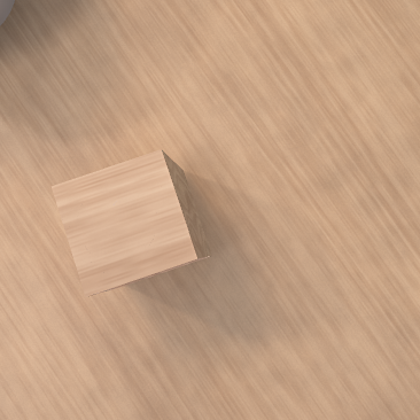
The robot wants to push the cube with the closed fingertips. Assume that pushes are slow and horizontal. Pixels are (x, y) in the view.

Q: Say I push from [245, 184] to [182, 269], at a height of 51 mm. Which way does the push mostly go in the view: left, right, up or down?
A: down

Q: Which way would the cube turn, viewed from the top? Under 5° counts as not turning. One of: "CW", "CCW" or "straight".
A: CW
